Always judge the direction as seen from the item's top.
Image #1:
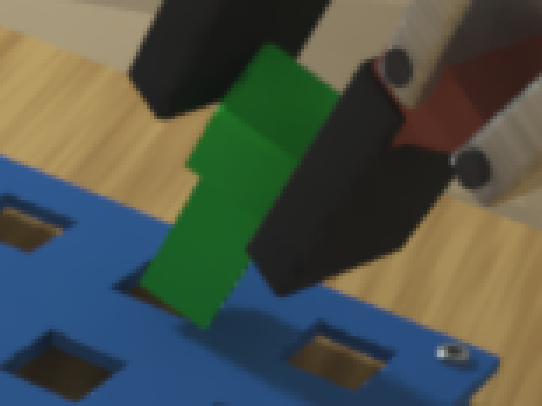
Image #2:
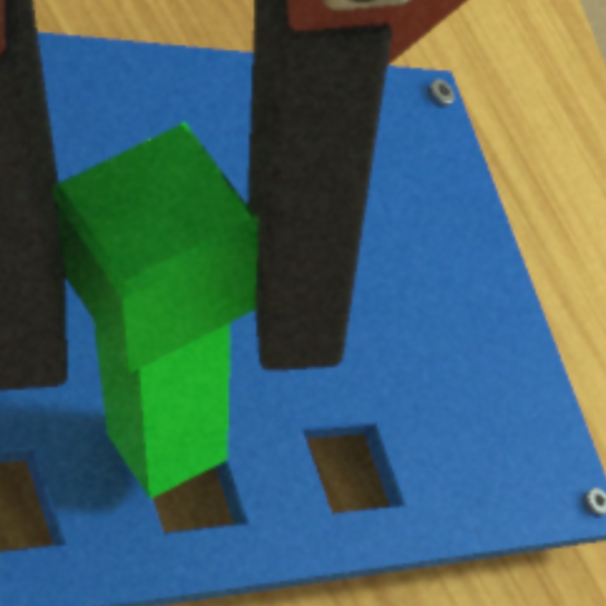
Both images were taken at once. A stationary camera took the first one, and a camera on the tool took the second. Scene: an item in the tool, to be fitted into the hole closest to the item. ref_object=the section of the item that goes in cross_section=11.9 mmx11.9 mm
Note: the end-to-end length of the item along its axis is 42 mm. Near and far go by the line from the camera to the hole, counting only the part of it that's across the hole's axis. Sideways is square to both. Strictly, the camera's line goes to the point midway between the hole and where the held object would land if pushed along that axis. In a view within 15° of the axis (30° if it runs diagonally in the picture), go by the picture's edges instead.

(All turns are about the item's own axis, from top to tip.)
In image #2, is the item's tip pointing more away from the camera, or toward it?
away
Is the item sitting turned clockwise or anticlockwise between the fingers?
anticlockwise
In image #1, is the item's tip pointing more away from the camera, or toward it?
away
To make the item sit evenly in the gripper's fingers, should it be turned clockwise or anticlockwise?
clockwise
